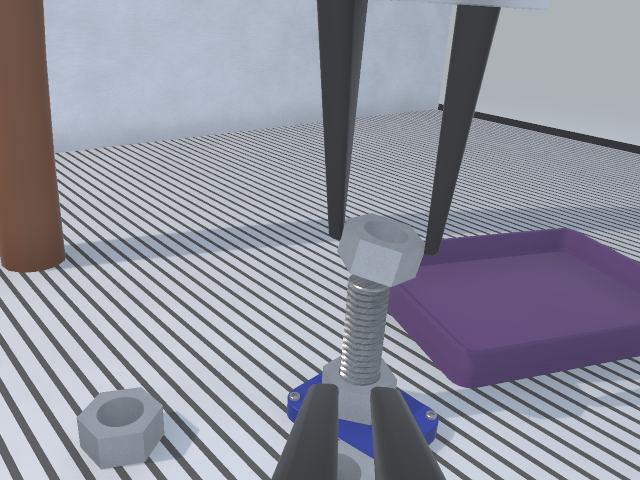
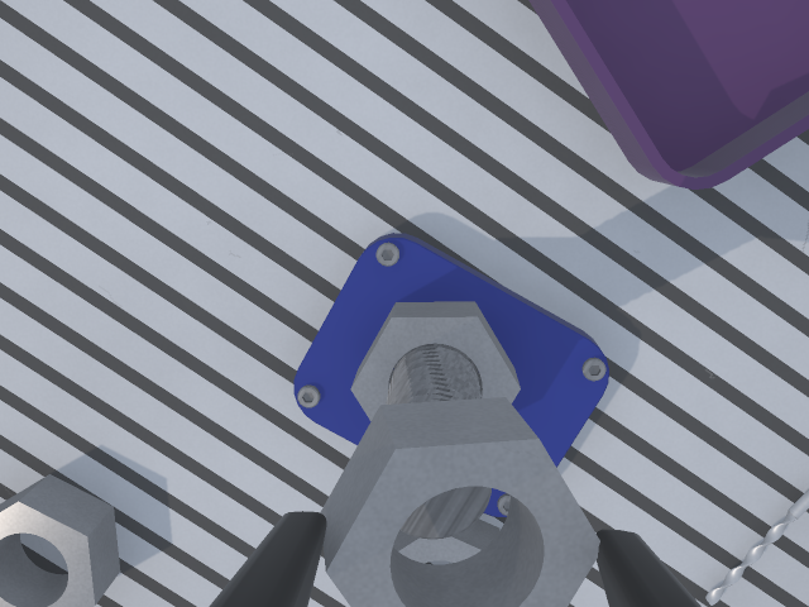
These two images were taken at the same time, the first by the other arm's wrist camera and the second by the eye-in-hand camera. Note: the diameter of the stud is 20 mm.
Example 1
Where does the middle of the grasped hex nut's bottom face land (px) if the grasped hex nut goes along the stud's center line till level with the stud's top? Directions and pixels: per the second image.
(443, 481)
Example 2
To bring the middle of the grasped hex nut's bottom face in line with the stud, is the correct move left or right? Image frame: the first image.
left
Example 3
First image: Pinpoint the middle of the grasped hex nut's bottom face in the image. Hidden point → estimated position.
(375, 264)
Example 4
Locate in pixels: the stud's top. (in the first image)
(369, 279)
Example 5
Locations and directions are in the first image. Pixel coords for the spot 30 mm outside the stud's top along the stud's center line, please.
(375, 218)
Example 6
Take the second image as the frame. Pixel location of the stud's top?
(431, 485)
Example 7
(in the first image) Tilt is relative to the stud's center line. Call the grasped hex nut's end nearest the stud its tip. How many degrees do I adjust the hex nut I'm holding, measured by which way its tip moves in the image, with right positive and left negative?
11°
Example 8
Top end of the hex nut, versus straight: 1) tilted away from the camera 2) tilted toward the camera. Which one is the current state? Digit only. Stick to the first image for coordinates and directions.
2
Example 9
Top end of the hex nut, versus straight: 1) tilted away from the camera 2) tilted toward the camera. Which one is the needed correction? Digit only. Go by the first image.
1
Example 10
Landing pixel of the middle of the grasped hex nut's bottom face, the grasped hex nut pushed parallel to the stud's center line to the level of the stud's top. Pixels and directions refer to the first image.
(373, 280)
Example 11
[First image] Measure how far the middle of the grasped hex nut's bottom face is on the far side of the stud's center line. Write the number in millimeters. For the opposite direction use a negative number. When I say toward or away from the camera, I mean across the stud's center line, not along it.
0.4
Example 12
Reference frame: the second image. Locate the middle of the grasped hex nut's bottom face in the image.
(443, 502)
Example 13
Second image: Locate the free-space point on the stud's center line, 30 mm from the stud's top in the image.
(428, 583)
